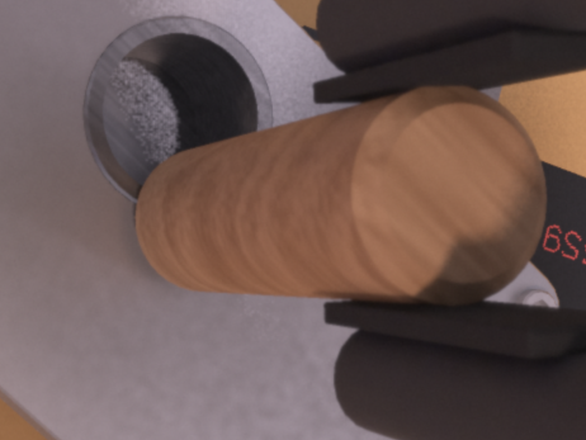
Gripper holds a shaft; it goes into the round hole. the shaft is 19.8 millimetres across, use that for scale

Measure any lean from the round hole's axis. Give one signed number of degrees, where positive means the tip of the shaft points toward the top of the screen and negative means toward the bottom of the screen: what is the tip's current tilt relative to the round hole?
-1.8
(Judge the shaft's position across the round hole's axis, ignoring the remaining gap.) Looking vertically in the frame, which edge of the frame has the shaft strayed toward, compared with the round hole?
The bottom edge
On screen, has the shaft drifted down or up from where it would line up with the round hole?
Down
